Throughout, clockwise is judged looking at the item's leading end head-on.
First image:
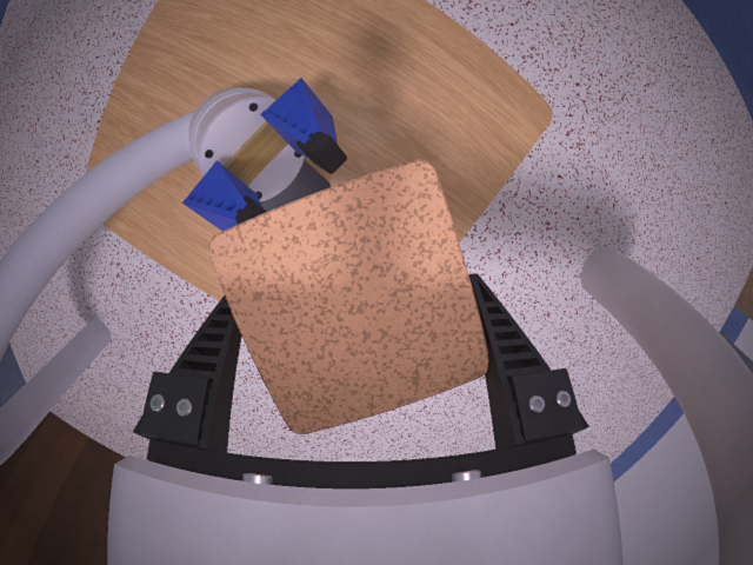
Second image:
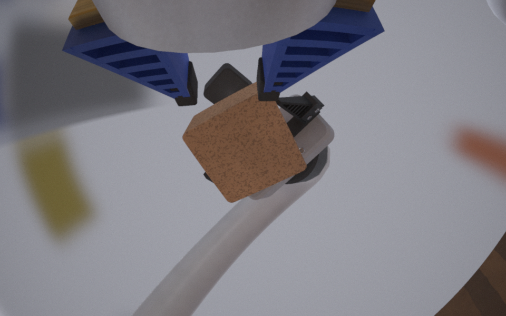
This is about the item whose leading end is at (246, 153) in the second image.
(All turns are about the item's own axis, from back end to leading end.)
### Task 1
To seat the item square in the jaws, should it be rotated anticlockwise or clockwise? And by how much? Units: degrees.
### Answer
19° anticlockwise
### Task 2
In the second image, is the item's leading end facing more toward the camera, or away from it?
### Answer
Toward
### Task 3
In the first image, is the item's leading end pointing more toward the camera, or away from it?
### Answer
Away
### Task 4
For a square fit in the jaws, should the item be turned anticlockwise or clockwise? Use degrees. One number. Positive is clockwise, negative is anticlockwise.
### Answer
-19
